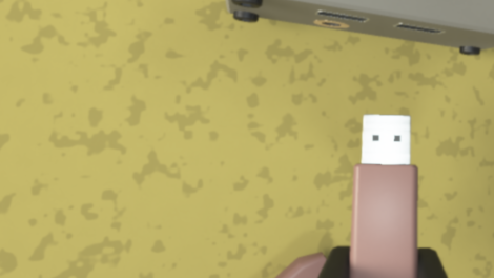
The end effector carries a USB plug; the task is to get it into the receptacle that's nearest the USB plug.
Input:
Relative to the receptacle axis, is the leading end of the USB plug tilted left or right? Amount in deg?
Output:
4.8 degrees left

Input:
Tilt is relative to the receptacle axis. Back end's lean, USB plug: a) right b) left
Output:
a

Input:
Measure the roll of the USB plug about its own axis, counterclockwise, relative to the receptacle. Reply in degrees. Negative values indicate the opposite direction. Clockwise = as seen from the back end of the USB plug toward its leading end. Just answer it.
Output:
18.3

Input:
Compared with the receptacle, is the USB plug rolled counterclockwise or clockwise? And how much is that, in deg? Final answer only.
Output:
18.3 degrees counterclockwise

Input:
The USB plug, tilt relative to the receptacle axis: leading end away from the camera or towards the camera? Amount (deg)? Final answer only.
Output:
5.5 degrees away
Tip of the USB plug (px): (387, 115)
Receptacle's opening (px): (419, 28)
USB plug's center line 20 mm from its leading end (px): (385, 198)
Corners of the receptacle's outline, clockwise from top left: (394, 26), (400, 24), (444, 31), (436, 33)
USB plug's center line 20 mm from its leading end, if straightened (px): (378, 197)
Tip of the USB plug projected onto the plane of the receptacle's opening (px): (396, 24)
